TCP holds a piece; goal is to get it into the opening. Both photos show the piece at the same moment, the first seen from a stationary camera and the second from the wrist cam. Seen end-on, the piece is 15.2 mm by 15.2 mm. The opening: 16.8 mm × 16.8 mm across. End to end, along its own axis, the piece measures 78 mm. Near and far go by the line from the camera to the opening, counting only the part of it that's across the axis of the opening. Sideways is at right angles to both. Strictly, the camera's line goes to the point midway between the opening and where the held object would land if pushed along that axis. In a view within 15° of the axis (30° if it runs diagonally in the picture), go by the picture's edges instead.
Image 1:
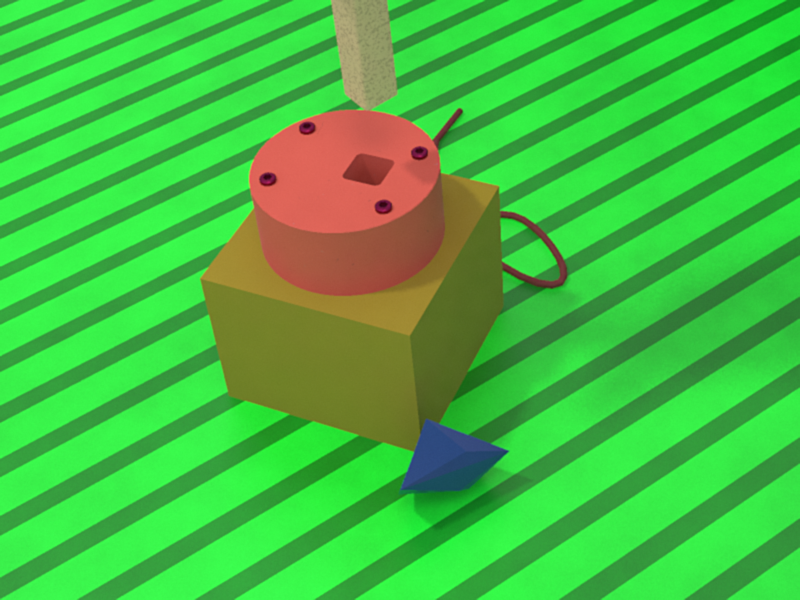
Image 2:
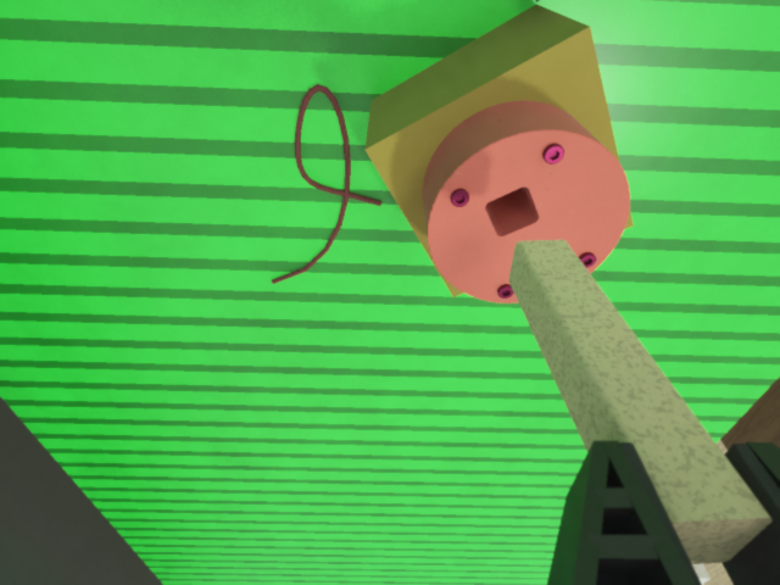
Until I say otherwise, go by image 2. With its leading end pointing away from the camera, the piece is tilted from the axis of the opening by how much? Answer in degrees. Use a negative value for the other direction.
0.9
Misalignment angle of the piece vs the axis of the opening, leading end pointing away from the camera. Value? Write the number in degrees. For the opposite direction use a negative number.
0.9
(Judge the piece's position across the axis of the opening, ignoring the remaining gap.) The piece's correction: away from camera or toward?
Away from the camera.
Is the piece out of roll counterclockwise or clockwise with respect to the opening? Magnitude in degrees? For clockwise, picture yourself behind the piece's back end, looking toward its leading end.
clockwise, 28.4 deg
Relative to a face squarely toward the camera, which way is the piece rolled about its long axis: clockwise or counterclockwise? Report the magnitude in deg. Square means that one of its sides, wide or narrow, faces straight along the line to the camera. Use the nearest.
clockwise, 34.4 deg
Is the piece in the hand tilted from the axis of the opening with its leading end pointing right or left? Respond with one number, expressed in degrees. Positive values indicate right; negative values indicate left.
-3.4
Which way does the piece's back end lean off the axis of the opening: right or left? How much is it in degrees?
right, 3.4 deg
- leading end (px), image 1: [371, 93]
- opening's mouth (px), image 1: [368, 169]
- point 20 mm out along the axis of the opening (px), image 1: [363, 129]
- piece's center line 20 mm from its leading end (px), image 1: [365, 50]
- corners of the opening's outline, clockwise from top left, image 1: [358, 152], [396, 160], [378, 186], [340, 177]
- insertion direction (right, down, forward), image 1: [0.08, 0.71, 0.70]
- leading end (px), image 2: [536, 262]
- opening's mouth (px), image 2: [512, 212]
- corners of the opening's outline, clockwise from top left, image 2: [483, 204], [527, 184], [540, 220], [498, 238]
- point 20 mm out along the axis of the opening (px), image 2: [525, 241]
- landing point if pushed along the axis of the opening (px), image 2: [508, 201]
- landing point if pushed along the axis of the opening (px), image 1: [380, 172]
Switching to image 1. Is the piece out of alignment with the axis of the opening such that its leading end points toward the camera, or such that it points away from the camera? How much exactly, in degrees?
away, 3.4 deg
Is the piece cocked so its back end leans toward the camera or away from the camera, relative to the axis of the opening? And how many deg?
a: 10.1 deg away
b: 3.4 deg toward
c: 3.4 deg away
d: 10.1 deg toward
b
